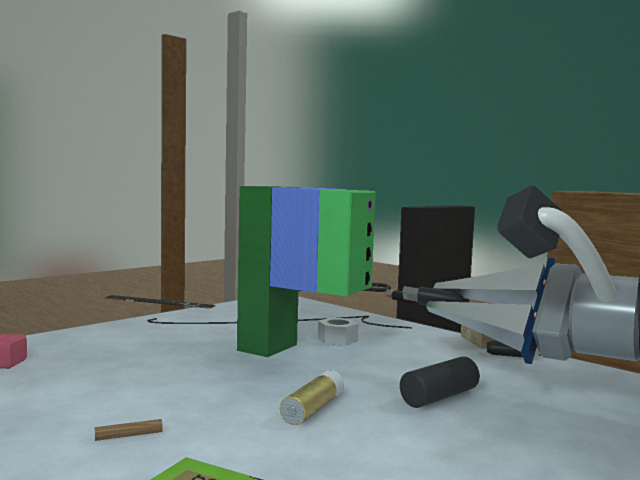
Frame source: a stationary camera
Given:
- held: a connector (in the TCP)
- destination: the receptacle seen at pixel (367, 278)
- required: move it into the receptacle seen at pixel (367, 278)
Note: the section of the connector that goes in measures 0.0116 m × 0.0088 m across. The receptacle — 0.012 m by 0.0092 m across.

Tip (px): (403,292)
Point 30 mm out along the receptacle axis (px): (396,282)
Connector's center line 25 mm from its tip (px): (429,296)
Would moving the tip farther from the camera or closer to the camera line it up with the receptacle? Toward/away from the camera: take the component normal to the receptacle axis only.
Closer
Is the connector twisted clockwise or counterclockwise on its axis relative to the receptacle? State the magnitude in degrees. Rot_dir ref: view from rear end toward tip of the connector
Hard to tell from this view: somewhere between 20 deg counterclockwise and 58 deg counterclockwise. A closer look or another angle would help.
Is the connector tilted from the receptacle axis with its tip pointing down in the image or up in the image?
Up
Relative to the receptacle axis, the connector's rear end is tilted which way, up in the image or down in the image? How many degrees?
2 deg down
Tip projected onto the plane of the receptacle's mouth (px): (370,288)
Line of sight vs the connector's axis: 75 deg
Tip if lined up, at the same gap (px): (400,282)
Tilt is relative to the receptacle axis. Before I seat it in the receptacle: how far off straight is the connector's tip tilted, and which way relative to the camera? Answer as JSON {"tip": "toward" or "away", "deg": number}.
{"tip": "toward", "deg": 6}
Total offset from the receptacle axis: 13.9 mm
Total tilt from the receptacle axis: 7 deg
